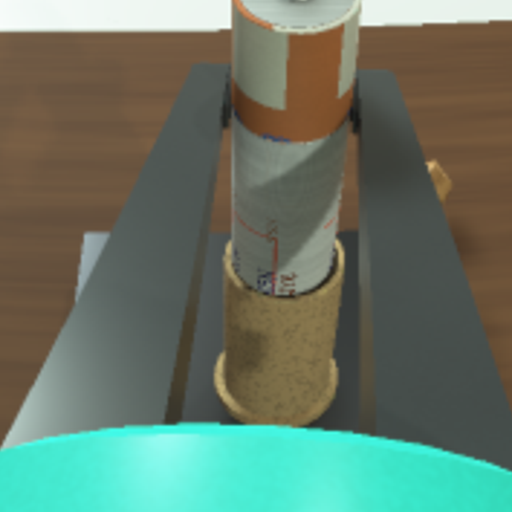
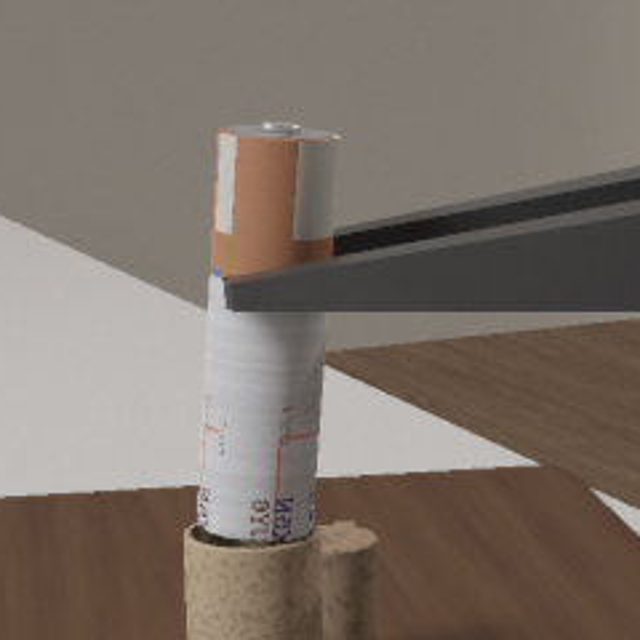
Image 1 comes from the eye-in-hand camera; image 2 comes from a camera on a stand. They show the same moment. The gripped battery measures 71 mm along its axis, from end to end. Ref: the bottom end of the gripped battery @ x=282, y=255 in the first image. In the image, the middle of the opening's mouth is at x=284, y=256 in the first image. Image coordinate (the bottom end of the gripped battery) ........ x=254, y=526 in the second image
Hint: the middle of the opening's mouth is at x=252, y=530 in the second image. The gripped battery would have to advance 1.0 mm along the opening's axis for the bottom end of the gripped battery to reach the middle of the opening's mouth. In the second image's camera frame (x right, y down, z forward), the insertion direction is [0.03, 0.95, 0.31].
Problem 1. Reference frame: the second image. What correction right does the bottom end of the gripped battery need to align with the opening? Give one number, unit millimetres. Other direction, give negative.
-0.5
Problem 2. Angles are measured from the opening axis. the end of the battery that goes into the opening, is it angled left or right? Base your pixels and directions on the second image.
left
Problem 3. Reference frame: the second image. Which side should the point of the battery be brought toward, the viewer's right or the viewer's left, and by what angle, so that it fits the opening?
The viewer's right, 5°
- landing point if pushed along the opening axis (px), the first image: x=282, y=258
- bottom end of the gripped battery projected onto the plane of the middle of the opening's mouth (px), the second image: x=254, y=531
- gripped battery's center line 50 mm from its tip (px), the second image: x=272, y=248
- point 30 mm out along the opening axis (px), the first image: x=291, y=151
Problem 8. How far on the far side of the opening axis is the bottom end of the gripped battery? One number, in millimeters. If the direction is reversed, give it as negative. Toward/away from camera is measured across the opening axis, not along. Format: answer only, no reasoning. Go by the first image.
-0.5
